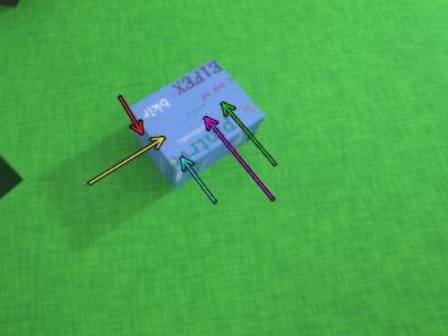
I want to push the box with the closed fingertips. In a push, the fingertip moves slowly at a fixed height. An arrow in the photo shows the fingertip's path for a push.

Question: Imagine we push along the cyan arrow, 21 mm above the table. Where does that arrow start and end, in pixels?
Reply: From (214, 201) to (181, 158)

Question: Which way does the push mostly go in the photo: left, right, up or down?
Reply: up

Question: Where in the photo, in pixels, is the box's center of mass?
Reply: (194, 123)

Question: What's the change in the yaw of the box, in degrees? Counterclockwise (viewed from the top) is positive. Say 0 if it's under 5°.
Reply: -15
